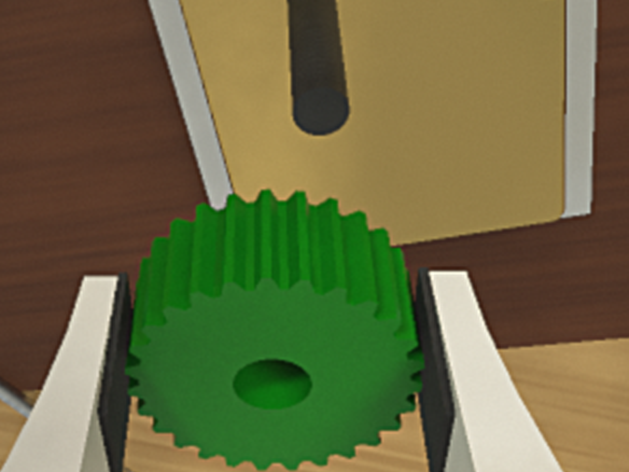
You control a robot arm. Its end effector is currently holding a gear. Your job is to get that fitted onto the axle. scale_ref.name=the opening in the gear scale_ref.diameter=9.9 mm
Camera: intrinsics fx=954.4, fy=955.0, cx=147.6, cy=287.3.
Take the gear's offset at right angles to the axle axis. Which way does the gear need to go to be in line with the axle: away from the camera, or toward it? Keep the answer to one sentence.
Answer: It needs to go toward the camera.
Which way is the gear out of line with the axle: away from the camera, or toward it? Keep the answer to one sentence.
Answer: It is out of line away from the camera.
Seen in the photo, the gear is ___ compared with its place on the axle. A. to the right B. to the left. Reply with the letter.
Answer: B
